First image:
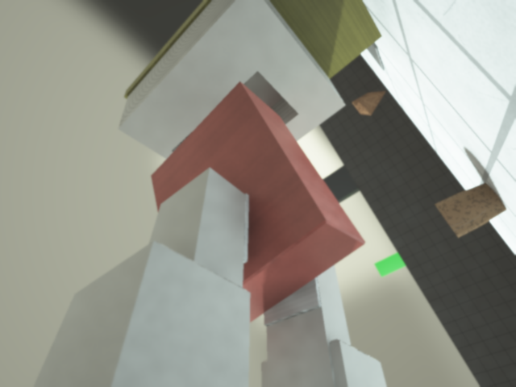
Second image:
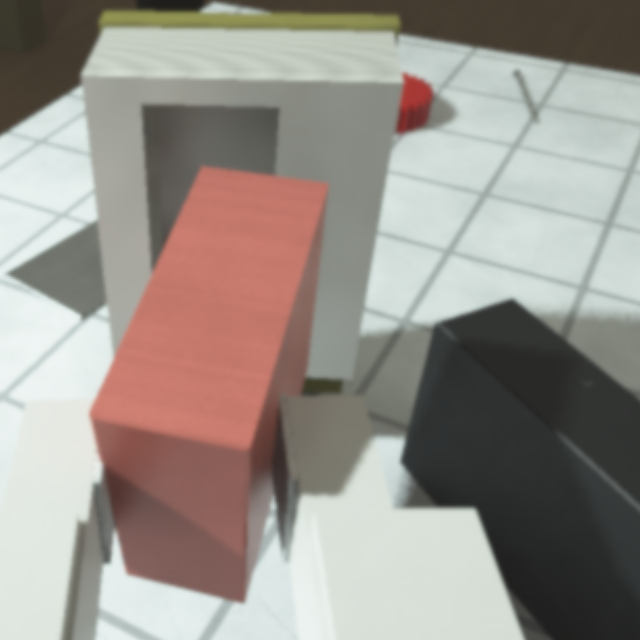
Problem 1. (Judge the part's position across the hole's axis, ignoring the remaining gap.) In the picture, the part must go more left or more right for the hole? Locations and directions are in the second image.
More left
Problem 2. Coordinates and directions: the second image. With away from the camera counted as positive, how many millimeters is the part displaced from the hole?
-1 mm
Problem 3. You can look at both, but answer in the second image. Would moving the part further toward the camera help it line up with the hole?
No
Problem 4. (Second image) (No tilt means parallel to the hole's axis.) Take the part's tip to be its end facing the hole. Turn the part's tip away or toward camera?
away
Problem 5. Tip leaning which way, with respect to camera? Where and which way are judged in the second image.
Toward the camera.
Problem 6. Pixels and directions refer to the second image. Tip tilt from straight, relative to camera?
8° toward the camera.
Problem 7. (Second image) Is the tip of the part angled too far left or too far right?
Too far right
